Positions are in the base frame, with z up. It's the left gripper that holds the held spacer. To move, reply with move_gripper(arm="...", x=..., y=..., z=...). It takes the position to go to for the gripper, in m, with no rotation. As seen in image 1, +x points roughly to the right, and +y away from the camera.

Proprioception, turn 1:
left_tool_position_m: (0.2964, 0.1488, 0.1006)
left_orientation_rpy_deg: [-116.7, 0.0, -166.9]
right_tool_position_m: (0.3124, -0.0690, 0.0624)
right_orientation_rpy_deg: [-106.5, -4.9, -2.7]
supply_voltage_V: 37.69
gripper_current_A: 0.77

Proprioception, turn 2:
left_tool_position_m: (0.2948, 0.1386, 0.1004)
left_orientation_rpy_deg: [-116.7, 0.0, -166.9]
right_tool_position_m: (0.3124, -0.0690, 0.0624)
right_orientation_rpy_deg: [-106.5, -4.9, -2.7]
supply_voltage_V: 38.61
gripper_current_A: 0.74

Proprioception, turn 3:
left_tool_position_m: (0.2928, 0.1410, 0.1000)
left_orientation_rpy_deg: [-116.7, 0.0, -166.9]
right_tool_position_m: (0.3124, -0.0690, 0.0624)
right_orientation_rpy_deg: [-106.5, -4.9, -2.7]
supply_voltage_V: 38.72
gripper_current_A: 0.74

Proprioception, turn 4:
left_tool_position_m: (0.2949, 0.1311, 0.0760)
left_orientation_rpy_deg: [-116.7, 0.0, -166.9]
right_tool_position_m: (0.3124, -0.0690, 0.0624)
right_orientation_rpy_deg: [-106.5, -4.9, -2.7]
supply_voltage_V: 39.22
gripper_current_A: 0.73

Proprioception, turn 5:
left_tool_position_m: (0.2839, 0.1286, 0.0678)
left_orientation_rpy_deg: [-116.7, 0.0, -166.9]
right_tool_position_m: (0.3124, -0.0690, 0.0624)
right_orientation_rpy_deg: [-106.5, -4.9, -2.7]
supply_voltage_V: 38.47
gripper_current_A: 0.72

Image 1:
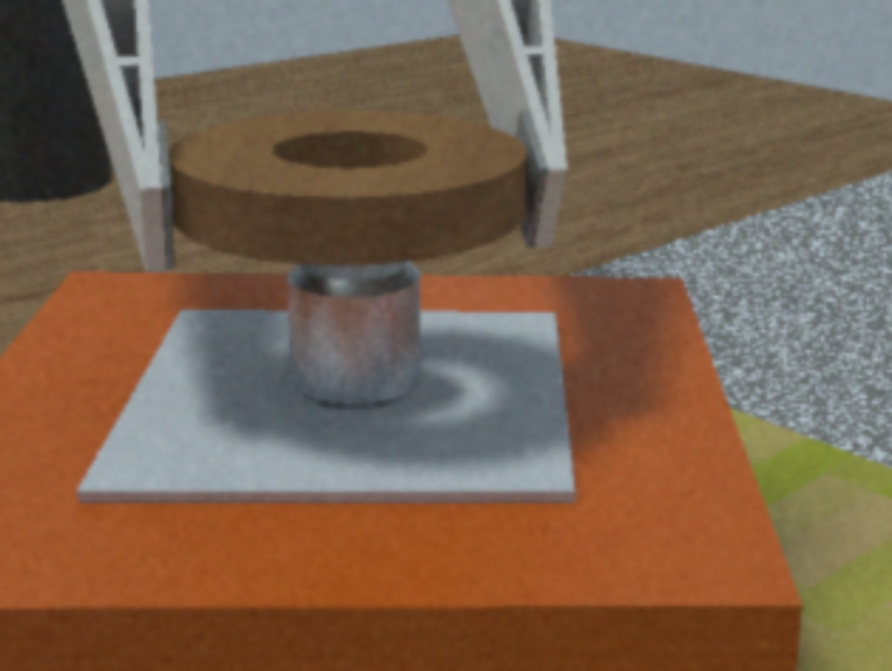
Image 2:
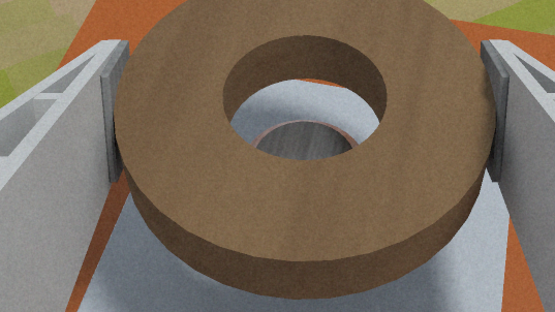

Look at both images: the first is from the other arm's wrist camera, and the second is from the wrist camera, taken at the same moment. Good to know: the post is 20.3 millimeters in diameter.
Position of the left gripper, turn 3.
(0.2928, 0.1410, 0.1000)

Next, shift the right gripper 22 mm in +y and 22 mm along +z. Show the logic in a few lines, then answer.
Now at (0.3124, -0.0690, 0.0624)
Move by (0.0000, 0.0220, 0.0220)
x: 0.3124 + 0.0000 = 0.3124
y: -0.0690 + 0.0220 = -0.0470
z: 0.0624 + 0.0220 = 0.0844
Answer: move_gripper(arm="right", x=0.3124, y=-0.0470, z=0.0844)
